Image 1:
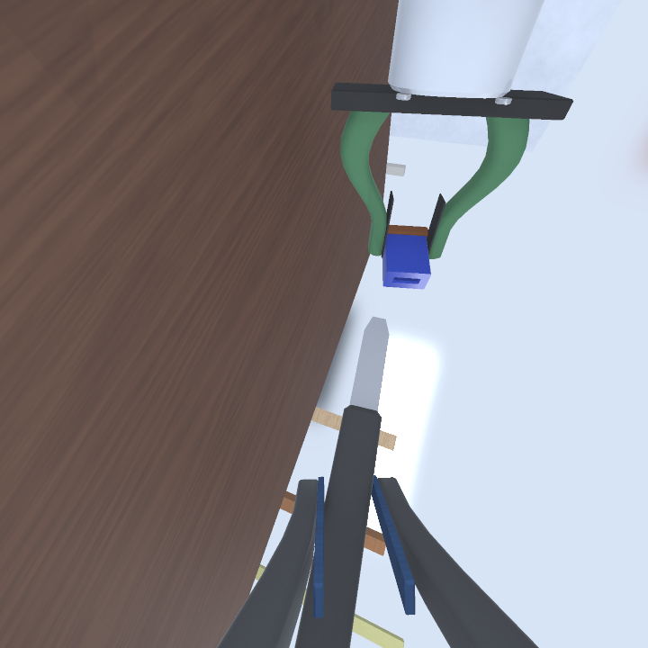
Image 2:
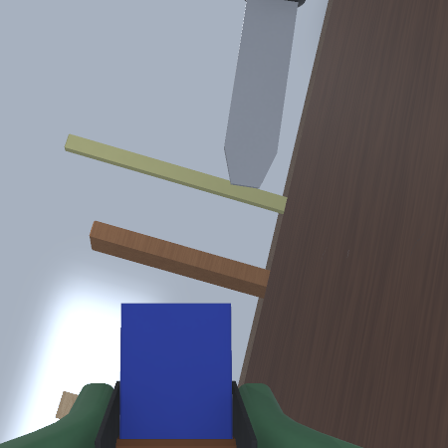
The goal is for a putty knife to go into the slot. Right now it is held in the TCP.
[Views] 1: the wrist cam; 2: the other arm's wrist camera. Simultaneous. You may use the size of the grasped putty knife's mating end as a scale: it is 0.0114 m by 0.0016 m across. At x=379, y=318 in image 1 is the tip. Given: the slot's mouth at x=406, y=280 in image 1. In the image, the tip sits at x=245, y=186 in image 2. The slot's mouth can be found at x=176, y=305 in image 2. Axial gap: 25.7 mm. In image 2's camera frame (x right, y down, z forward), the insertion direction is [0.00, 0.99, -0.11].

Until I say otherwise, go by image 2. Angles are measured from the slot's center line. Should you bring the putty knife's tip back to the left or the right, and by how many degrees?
The right, 9°
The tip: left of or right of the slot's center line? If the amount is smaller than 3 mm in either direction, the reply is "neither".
Right
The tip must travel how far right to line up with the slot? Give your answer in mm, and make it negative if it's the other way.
-15.0
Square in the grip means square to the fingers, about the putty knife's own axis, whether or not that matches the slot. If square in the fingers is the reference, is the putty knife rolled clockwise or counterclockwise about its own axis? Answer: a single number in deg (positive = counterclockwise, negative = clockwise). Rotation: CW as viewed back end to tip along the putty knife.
0
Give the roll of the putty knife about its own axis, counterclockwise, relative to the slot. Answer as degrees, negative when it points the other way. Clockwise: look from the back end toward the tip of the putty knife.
0
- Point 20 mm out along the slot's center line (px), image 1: x=408, y=312
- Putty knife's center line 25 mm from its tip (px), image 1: x=370, y=366
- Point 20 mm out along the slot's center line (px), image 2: x=176, y=214
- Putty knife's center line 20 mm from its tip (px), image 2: x=257, y=98
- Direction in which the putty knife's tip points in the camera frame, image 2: [-0.15, 0.98, -0.11]
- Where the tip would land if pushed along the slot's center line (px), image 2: x=246, y=304
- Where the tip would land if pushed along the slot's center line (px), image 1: x=378, y=275
